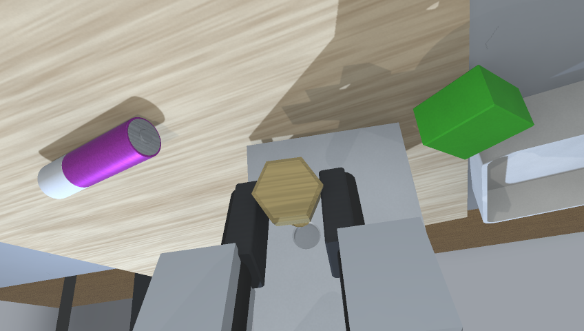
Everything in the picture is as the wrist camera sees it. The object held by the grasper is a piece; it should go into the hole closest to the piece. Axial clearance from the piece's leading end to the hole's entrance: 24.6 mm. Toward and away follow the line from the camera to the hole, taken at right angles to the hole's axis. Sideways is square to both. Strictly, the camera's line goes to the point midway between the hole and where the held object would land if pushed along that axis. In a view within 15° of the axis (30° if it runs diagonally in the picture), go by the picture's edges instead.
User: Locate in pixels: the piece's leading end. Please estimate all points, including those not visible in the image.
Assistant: (299, 214)

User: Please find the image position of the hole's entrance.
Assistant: (306, 234)

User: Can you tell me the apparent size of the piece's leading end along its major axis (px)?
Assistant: 26 px

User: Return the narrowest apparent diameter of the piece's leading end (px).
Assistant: 25 px

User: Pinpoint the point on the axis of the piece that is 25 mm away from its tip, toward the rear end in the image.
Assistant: (294, 204)

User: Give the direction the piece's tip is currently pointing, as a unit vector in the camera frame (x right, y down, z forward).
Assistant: [0.08, 0.23, 0.97]

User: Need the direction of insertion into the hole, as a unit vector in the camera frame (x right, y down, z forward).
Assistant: [0.15, 0.43, 0.89]

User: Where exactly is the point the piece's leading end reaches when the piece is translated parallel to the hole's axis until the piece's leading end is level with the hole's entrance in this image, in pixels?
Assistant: (307, 233)

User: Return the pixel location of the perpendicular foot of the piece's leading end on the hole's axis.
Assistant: (298, 216)

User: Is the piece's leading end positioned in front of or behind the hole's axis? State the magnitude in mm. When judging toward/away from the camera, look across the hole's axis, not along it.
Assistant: Behind, 0.6 mm

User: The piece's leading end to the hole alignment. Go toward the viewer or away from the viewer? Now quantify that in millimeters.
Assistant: Toward, 0.6 mm

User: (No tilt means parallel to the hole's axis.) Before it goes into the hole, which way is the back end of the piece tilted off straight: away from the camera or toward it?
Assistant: The back end is tilted 13.0° toward the camera.
